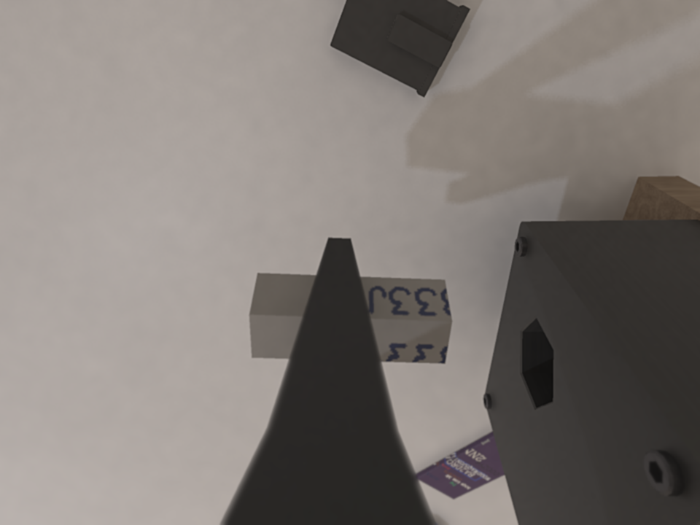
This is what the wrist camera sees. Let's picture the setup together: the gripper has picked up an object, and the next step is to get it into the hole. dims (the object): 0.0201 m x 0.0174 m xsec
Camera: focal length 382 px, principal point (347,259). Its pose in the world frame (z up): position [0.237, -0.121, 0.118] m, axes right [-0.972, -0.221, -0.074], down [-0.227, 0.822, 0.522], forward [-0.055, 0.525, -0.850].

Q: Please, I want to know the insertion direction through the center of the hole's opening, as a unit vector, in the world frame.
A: [-0.96, -0.27, 0.00]
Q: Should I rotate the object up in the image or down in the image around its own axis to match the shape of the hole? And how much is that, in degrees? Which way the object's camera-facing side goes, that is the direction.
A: 20 degrees up
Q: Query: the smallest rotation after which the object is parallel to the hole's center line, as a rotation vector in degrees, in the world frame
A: [-1, 4, 5]
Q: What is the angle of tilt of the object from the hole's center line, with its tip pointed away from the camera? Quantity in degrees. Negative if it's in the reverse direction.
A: 7
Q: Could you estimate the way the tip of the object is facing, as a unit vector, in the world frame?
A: [-0.98, -0.18, -0.08]
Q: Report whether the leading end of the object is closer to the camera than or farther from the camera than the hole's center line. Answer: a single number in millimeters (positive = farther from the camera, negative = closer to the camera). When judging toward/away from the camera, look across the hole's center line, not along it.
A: -10
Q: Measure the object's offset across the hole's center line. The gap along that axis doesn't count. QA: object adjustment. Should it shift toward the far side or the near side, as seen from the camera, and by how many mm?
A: Far side, 10 mm
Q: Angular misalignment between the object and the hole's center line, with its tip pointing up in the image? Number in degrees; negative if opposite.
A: -1
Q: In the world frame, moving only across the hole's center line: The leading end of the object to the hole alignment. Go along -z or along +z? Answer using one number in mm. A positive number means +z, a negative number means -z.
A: -1
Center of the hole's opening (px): (534,362)
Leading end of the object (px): (438,320)
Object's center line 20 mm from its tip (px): (348,317)
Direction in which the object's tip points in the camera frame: [1.00, 0.04, 0.02]
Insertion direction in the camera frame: [1.00, 0.00, -0.09]
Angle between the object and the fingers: 90 degrees
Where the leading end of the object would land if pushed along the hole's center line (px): (548,321)
